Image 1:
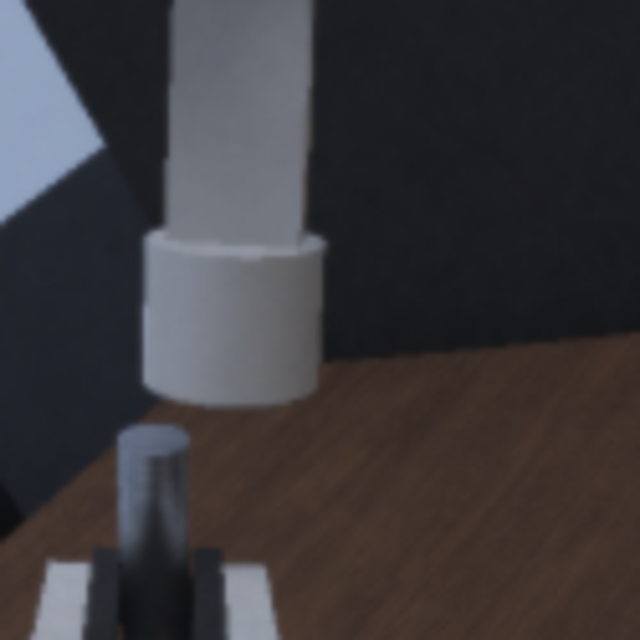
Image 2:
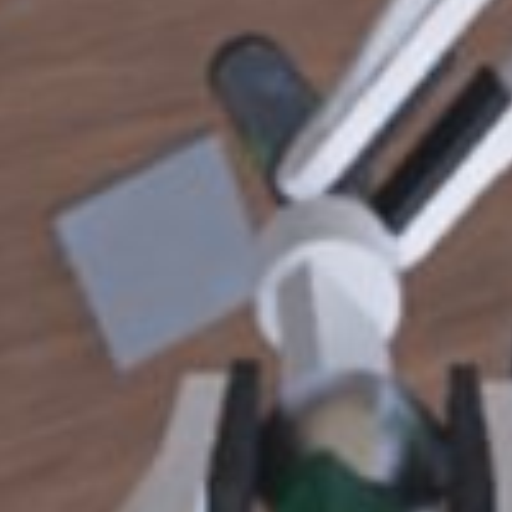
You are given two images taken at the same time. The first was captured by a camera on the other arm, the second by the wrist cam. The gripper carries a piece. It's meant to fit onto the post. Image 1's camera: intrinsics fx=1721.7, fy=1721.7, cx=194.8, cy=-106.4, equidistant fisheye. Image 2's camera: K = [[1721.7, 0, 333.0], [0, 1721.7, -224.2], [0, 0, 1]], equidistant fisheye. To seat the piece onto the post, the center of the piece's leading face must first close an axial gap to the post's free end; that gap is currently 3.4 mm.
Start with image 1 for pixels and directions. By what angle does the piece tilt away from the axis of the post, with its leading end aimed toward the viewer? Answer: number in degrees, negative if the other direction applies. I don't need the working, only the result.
10
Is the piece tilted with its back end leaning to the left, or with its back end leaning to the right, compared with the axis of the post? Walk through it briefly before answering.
Leading end at (229, 384)
20 mm back along its center line: (240, 123)
If it were straight, that would be at (231, 132)
The difference has a component of 10.2 px to the right
At about 13.71 px/mm, that's 10.2 / 13.71 = 0.7 mm
Its back end leans asin(0.7 / 20) = 2° that way, so its leading end points to the left
Answer: Right
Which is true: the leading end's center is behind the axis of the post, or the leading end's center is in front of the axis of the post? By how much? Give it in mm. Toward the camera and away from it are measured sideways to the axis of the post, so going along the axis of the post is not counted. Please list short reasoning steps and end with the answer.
Image 1: leading end at (229, 384), post at (154, 439)
Image 2: leading end at (322, 255), post at (375, 255)
Let g be the gap along the axis, d the offset away from image 1's camera, and s the offset to the right in image 1
s ≈ 5.7 mm
In image 1 it looks 4.1 mm out along the axis: 0.89 g + 0.45 d - 0.01 s = 4.1
In image 2 it looks -4.2 mm across the axis (right is positive): -0.95 d - 0.32 s = -4.2
Solving: g = 3.4 mm, d = 2.5 mm
Answer: 2.5 mm behind
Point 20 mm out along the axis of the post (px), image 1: (151, 188)
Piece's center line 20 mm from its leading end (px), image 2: (334, 348)
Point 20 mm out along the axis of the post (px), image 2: (422, 323)
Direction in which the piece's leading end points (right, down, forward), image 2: [-0.06, -0.15, 0.99]
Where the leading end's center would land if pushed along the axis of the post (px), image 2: (316, 244)
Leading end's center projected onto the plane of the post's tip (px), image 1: (229, 424)
